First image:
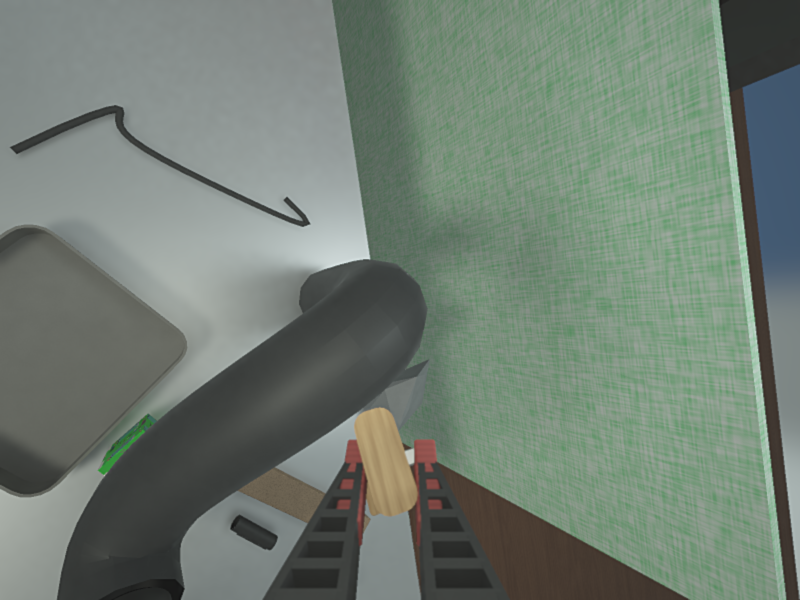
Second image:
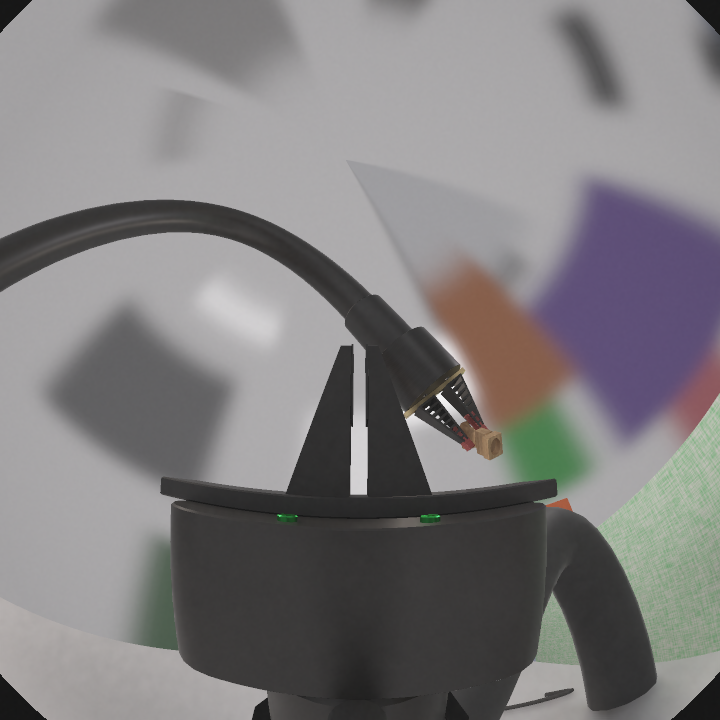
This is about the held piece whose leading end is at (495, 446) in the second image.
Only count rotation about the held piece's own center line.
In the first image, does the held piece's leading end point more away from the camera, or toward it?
away
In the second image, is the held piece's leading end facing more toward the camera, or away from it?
toward
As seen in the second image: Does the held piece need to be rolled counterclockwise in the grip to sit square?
yes
